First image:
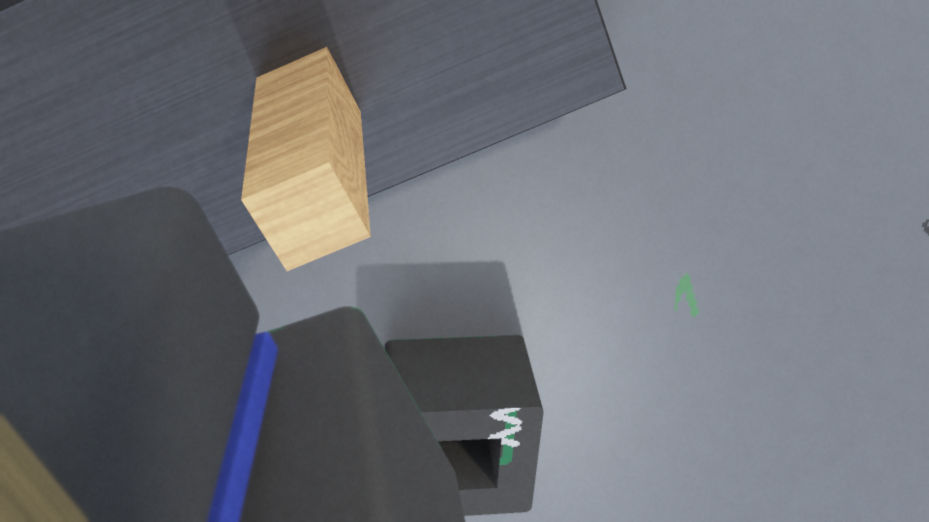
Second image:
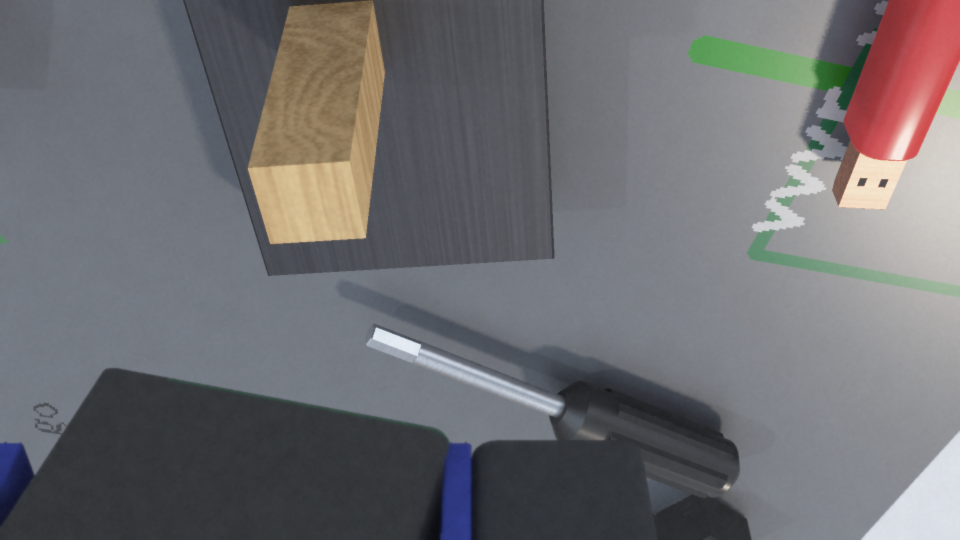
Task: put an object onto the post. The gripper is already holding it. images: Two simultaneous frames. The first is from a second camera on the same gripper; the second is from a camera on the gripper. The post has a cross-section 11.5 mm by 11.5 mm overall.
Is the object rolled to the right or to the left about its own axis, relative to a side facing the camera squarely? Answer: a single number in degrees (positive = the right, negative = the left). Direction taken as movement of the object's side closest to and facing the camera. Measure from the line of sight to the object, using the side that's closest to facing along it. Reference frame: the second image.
-20

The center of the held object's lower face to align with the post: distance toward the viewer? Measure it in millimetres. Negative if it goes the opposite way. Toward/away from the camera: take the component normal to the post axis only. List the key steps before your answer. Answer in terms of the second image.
The second image: leading end at (293, 500), post at (308, 204)
The first image: leading end at (258, 447), post at (307, 218)
Let g be the gap along the axis, d the offset away from the second image's camera, and s the offset to the right in the second image
s ≈ 3.2 mm
In the second image it looks 24.8 mm out along the axis: 0.65 g + 0.76 d - 0.02 s = 24.8
In the first image it looks -3.8 mm across the axis (right is positive): 0.98 d - 0.18 s = -3.8
Solving: g = 42.1 mm, d = -3.3 mm
So: -3.3

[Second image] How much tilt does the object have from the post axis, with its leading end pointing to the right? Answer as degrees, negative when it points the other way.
13

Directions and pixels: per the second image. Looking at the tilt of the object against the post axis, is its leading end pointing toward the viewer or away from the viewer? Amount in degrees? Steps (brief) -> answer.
If it were straight, the object would be seen about 57° from end-on
It's seen about 60° from end-on
Its tail end leans 60 - 57 = 3° away from the viewer, so its leading end points toward the viewer
So: toward, 3°

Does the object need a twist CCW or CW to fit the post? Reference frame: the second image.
It needs a 5° twist CCW.
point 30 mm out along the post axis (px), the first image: (304, 380)
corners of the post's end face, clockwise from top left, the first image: (241, 199), (329, 162), (370, 236), (286, 271)
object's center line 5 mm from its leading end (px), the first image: (261, 499)
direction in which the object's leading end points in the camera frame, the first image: [-0.18, -0.72, 0.67]
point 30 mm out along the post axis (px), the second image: (271, 409)
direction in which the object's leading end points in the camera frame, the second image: [0.23, -0.67, 0.70]
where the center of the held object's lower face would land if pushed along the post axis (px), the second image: (340, 187)
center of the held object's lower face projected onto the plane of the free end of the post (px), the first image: (275, 199)

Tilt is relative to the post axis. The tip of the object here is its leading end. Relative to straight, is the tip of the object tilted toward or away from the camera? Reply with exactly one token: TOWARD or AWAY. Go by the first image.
TOWARD

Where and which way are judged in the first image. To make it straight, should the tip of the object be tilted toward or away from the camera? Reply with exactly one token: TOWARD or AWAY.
AWAY
